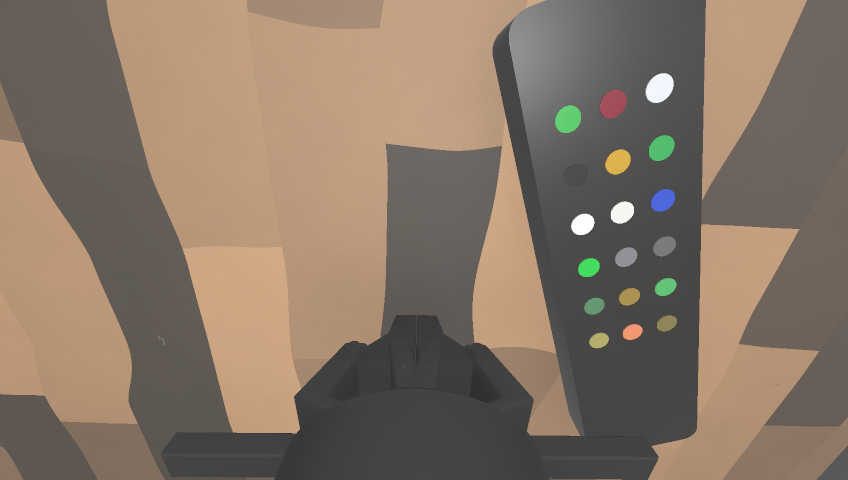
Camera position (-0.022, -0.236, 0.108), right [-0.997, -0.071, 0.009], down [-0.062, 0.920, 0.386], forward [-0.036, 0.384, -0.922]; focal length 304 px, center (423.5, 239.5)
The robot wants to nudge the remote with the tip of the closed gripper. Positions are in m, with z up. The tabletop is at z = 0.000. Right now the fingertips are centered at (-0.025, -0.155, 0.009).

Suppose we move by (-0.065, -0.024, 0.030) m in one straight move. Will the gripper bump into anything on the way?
No.

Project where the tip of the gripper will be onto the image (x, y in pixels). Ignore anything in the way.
(644, 345)

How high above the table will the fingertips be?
0.039 m

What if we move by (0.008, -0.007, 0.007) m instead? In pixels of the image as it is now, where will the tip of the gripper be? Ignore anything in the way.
(395, 327)

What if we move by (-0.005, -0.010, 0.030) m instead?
(433, 374)

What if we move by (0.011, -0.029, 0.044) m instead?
(371, 352)

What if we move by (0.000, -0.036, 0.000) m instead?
(422, 249)
